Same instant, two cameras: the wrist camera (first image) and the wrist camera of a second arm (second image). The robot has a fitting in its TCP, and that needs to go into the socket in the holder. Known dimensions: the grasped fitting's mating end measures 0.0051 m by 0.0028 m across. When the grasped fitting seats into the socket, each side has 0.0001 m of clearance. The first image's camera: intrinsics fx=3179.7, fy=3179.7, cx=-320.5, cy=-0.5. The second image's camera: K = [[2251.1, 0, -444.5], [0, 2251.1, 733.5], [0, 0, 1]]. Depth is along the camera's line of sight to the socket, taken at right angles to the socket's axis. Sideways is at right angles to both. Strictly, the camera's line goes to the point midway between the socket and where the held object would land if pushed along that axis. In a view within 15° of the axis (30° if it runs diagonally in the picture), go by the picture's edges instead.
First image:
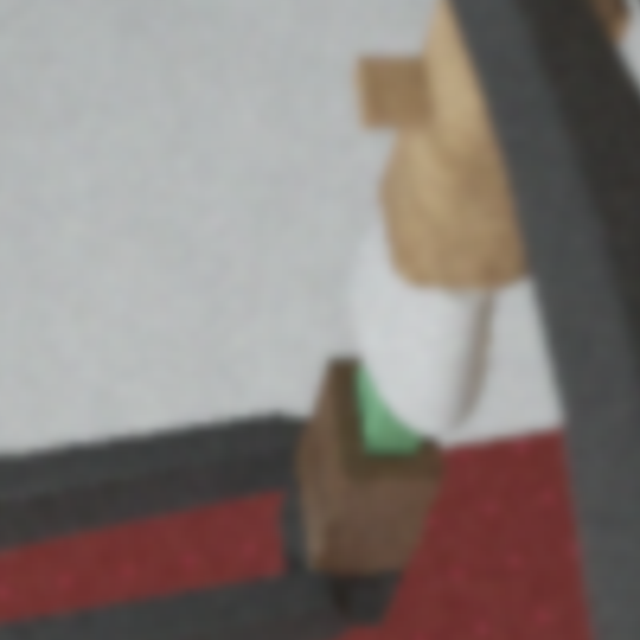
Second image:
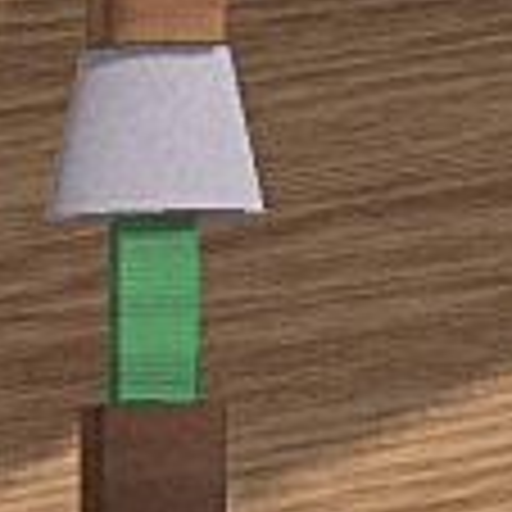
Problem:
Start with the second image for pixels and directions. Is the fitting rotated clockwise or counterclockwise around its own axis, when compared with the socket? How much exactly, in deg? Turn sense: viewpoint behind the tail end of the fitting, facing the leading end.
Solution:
0 deg
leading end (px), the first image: [385, 415]
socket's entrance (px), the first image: [385, 417]
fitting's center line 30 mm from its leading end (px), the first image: [476, 163]
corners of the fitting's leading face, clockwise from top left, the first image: [356, 378], [402, 377], [414, 453], [368, 454]
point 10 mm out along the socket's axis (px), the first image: [412, 340]
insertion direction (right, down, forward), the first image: [0.02, 0.56, 0.83]
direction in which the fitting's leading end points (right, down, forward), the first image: [0.02, 0.56, 0.83]
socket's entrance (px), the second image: [151, 404]
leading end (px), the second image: [151, 401]
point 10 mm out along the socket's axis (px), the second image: [152, 254]
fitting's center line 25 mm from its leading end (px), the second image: [154, 24]
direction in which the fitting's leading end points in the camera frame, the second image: [0.02, 0.99, 0.12]
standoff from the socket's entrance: 0.1 mm
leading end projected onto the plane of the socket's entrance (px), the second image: [151, 404]
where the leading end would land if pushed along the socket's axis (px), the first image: [385, 417]

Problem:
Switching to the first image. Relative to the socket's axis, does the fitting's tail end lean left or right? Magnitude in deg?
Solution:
0 deg

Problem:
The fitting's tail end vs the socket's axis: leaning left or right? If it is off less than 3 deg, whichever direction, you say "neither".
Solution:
neither
